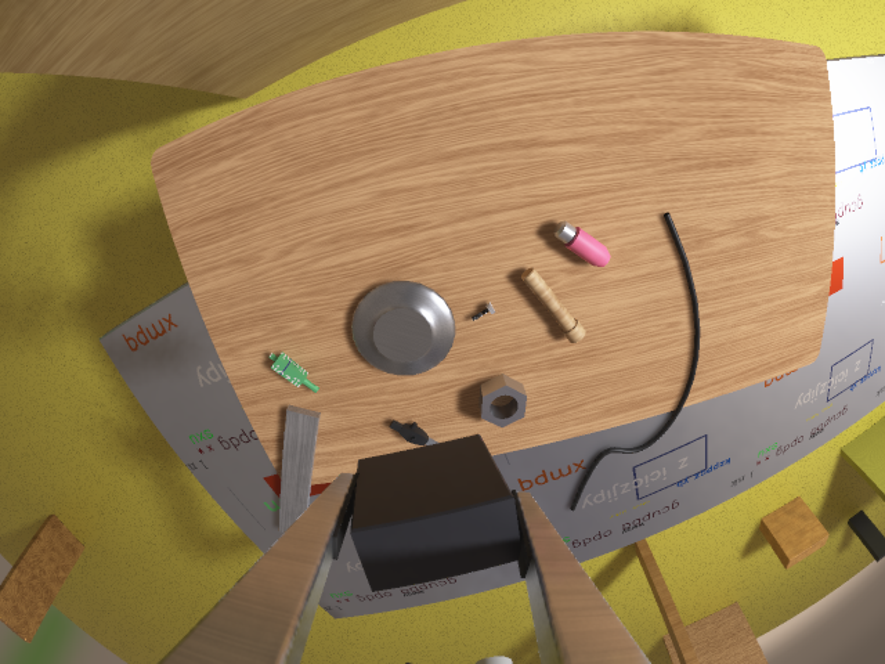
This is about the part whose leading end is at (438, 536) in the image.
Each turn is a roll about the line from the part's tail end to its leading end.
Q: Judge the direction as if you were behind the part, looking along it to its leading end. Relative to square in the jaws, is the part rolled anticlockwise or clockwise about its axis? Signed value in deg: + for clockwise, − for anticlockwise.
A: -8
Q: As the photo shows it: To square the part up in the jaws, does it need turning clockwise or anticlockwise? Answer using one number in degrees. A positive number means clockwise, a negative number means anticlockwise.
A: 8
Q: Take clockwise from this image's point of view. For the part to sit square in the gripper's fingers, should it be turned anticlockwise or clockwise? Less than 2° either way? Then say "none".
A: Clockwise
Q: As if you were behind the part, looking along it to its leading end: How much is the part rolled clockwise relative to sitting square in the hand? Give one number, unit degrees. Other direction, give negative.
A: -8
